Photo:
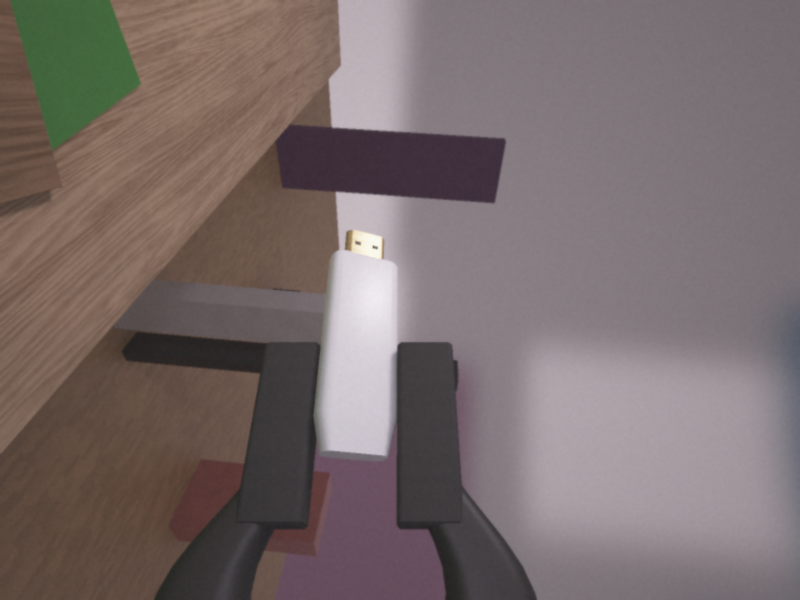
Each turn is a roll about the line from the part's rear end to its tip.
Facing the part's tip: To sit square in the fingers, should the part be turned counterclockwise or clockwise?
clockwise

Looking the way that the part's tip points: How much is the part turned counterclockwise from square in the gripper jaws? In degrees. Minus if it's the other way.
-22
